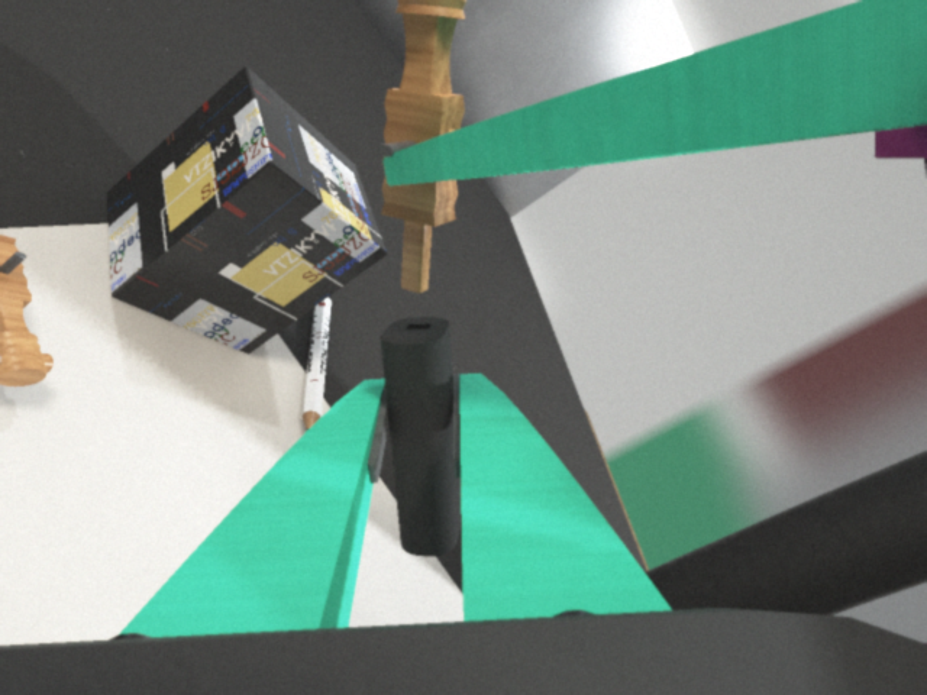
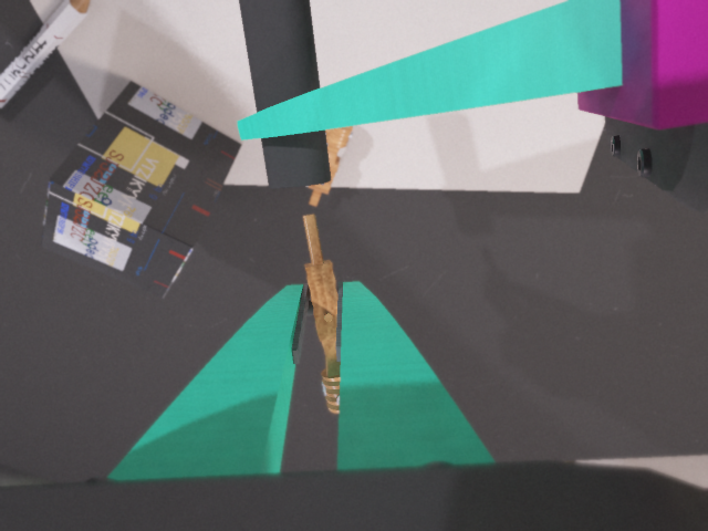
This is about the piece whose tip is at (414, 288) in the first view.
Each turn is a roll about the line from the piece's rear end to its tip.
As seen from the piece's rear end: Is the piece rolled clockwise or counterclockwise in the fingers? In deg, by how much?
8° clockwise
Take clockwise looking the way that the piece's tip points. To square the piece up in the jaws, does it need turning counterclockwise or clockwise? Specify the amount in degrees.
8° counterclockwise
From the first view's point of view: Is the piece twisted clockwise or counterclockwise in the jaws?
Clockwise
